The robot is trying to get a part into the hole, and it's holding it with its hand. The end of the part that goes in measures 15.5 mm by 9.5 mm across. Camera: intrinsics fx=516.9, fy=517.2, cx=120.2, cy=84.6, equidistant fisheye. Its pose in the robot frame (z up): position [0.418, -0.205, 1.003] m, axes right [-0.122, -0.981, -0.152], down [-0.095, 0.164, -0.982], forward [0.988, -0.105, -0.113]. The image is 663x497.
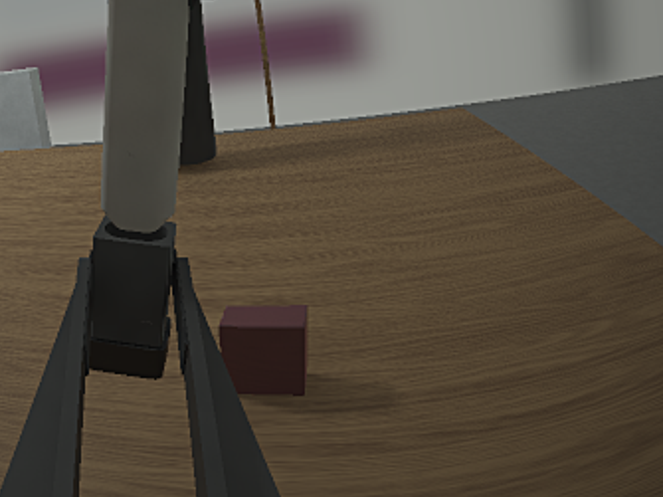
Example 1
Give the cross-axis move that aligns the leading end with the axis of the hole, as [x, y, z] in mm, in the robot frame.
[38.5, -7.3, 2.1]
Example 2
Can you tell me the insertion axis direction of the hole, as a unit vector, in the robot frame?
[0.09, 0.19, -0.98]
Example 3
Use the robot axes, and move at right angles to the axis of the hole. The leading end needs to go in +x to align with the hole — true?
Yes
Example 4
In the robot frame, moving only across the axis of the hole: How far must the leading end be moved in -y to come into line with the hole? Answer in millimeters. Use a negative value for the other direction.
7.3
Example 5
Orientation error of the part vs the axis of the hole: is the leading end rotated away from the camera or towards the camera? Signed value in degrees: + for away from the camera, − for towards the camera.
0
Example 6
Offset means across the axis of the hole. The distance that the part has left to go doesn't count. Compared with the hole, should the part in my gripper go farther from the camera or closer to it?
It should go farther from the camera.
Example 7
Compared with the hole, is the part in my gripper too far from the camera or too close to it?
It's too close to the camera.
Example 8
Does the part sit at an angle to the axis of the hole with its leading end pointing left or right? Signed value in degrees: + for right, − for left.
0
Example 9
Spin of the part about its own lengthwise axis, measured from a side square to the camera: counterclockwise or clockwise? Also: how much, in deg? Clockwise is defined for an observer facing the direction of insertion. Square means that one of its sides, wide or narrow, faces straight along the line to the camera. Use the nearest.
Clockwise, 8°
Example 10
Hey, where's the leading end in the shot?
[136, 225]
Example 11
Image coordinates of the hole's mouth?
[136, 230]
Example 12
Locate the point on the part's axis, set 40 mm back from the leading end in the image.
[147, 32]
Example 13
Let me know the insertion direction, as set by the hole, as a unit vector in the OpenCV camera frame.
[-0.04, 0.98, 0.18]
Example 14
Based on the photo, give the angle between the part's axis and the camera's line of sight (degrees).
64°
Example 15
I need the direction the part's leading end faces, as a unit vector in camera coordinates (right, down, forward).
[-0.04, 0.98, 0.18]
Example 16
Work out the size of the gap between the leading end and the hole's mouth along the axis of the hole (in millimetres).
20.4 mm
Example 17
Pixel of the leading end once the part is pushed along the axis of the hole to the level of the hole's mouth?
[131, 305]
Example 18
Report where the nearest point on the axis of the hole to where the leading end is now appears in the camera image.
[140, 164]
